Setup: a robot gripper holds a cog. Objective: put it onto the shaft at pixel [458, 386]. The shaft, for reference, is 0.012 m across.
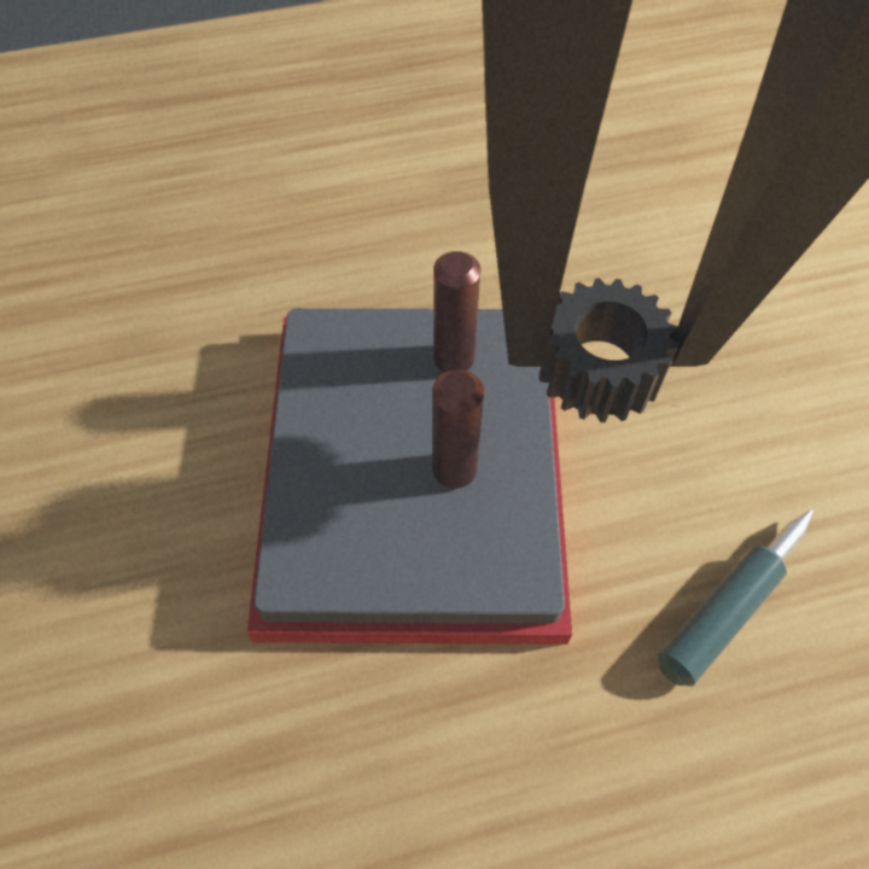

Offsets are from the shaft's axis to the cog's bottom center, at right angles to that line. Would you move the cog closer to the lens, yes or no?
Yes
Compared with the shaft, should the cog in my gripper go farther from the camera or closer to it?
It should go closer to the camera.
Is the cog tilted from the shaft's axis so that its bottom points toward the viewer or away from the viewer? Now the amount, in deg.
0°
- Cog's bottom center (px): (599, 369)
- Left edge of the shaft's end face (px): (441, 383)
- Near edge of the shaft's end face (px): (455, 401)
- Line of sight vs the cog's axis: 36°
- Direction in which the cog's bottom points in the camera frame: [0.00, 0.50, 0.87]
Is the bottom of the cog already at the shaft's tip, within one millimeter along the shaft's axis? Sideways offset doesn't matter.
Yes
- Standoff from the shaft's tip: 0.1 mm
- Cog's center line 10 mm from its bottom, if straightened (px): (607, 343)
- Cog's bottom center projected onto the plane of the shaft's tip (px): (599, 369)
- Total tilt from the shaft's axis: 0°
